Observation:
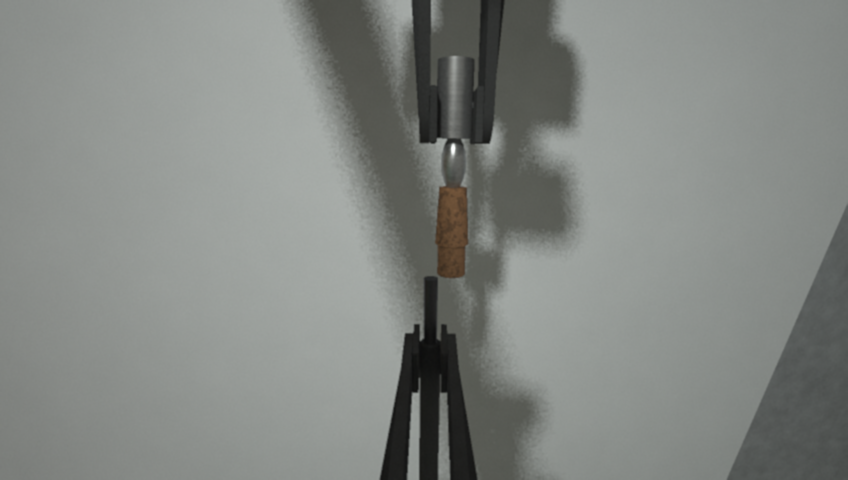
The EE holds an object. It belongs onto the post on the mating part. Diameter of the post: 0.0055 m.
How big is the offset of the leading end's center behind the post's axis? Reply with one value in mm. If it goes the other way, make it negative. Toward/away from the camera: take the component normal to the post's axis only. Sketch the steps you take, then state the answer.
Leading end at [450, 274], post at [430, 278]
Gap along the axis ≈ 3.5 mm
Pushed straight on, it lands at [450, 283]
Its miss has a component of 4.5 px toward the viewer
Scale that way ≈ 0.88 px/mm
Offset = 4.5 / 0.88 = 5.1 mm
So: -5.1
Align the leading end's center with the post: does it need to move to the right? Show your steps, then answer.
Leading end at [450, 274], post at [430, 278]
Gap along the axis ≈ 3.5 mm
Pushed straight on, it lands at [450, 283]
Its miss has a component of 20.0 px to the right
Scale that way ≈ 2.67 px/mm
Offset = 20.0 / 2.67 = 7.5 mm
So: No
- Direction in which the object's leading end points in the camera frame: [-0.01, 0.97, 0.24]
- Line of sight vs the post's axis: 71°
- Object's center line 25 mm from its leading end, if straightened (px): [452, 206]
